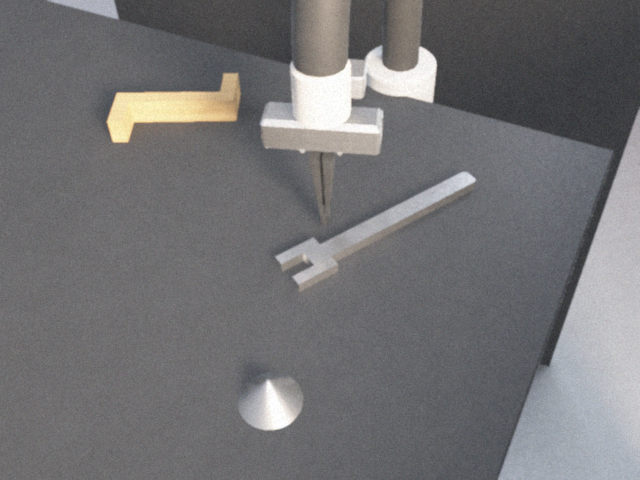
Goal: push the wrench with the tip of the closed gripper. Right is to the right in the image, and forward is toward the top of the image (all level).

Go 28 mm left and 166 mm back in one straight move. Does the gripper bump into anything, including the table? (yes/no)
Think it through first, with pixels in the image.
Path of the gripper's tip: [325, 222] to [293, 359]
Height above the table: 6 mm to 6 mm
After 27 mm, a finger hits the wrench at [316, 240].
Answer: yes
